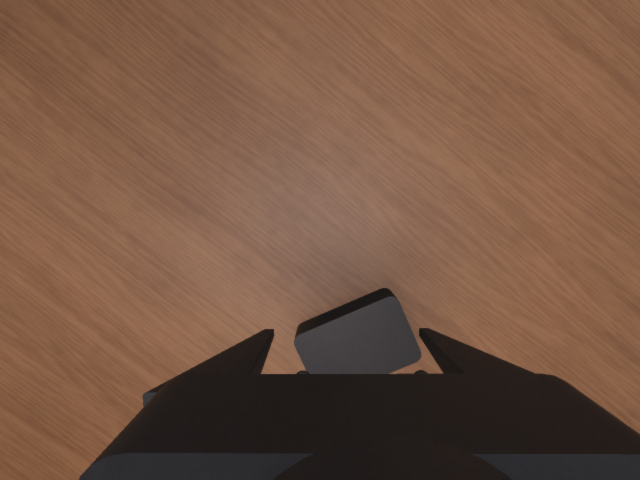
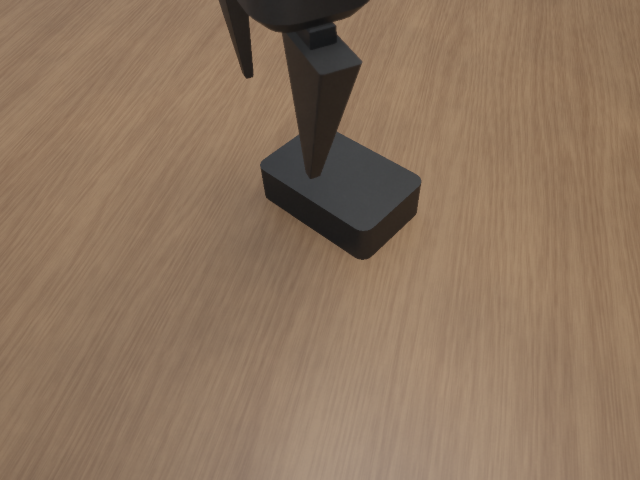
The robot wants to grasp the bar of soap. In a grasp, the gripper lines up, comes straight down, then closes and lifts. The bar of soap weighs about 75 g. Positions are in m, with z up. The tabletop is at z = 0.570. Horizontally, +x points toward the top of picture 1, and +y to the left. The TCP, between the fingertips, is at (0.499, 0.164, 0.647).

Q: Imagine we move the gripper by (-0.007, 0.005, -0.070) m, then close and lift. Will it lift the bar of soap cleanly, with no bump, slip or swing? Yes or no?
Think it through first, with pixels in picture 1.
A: Open fingertips: (283, 303) and (383, 303)
Their height above the table: 0.008 m
Way in: a finger hits the bar of soap at (388, 312).
Answer: No

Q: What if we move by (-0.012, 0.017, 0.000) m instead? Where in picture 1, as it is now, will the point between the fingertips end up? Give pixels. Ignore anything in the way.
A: (313, 353)

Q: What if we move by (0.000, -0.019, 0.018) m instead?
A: (389, 347)

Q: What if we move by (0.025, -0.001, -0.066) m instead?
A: (341, 261)

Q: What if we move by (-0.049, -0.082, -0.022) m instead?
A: (481, 397)
